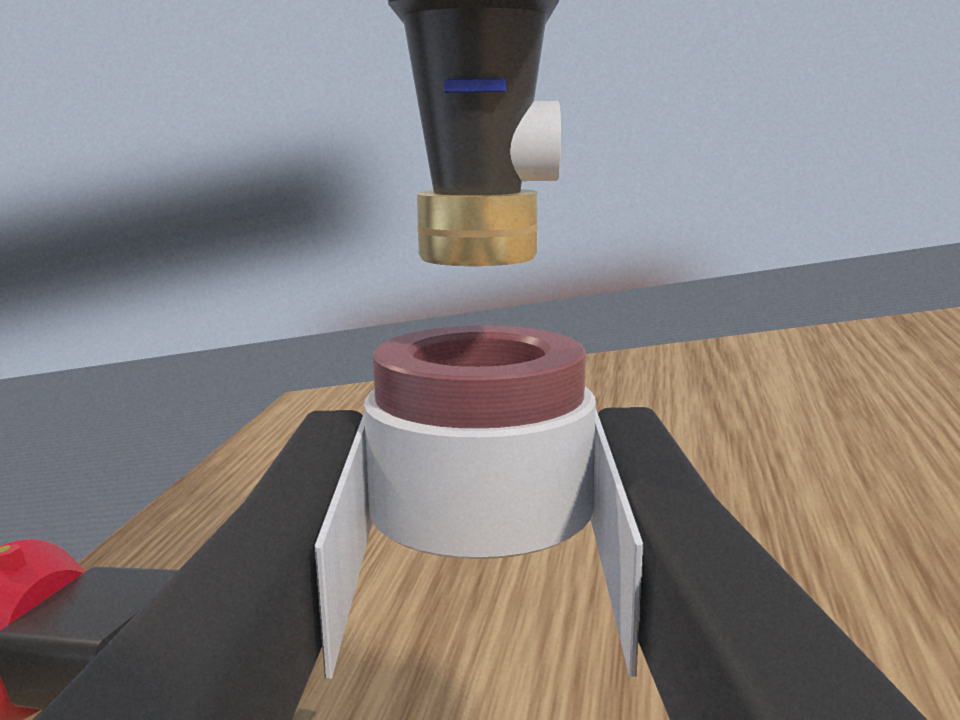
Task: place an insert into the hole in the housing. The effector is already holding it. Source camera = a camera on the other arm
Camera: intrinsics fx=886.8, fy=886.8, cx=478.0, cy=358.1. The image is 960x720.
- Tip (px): (477, 257)
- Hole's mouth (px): (479, 347)
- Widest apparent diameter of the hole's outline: 131 px
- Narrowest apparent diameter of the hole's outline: 32 px
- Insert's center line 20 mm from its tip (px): (475, 103)
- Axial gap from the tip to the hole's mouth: 12.5 mm
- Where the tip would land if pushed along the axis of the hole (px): (479, 347)
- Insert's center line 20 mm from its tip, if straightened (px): (475, 103)

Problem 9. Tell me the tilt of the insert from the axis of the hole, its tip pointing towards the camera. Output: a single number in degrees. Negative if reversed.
0

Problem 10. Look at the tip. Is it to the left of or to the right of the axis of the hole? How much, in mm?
0.0 mm
